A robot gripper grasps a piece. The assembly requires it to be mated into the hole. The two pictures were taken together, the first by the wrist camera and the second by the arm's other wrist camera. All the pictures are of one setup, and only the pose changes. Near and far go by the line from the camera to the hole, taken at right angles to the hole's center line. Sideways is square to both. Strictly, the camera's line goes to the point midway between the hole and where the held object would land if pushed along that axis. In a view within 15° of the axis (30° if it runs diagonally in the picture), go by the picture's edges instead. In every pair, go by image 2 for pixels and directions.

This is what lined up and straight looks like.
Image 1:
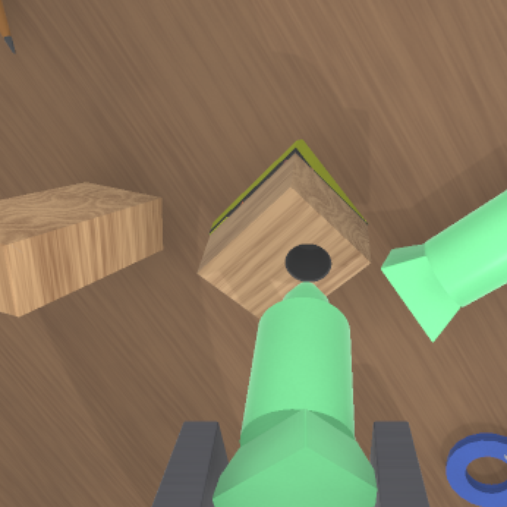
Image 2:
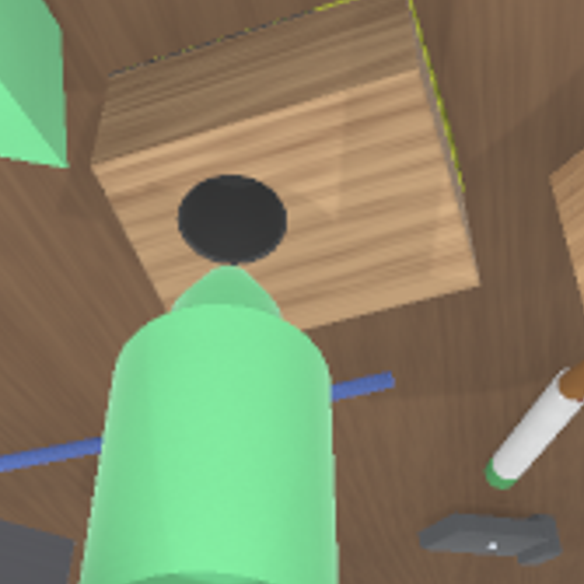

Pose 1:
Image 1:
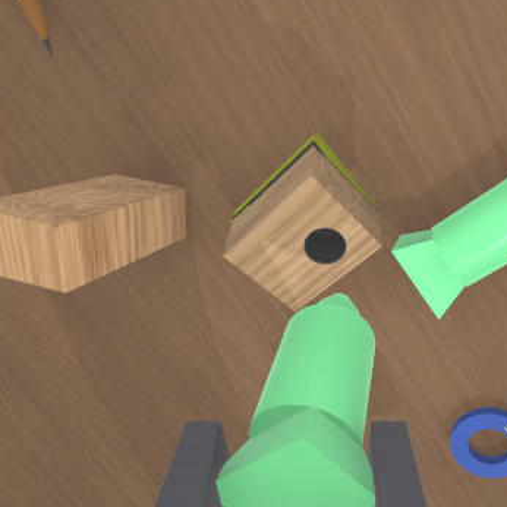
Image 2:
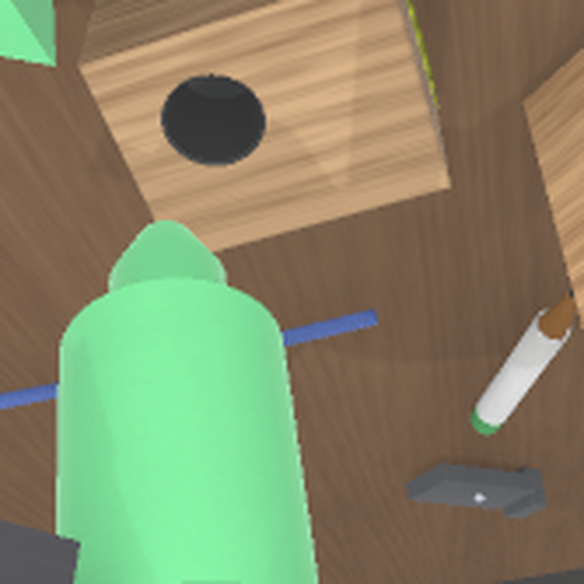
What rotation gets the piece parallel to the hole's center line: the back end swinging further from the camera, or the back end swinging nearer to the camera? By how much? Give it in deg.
nearer, 6°
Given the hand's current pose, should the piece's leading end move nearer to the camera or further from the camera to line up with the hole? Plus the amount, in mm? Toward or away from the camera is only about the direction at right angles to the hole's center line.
further, 1.3 mm
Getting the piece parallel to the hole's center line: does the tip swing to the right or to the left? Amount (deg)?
right, 8°

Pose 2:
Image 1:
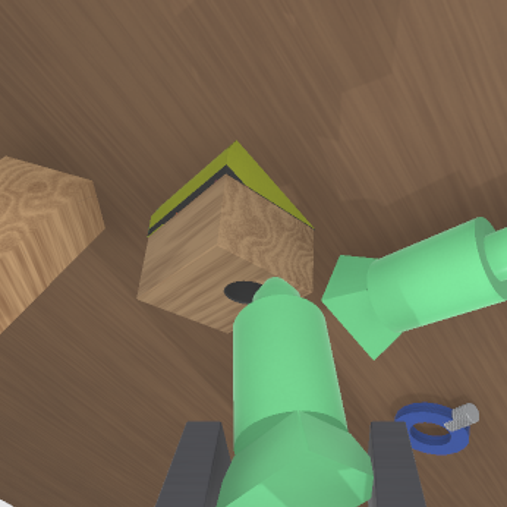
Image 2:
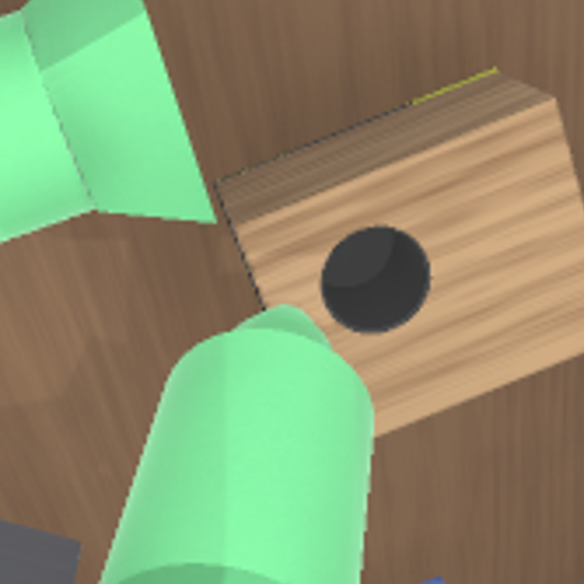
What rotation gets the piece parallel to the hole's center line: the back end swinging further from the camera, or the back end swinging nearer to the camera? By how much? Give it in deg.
nearer, 5°
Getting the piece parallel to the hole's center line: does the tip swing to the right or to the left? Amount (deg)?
left, 21°
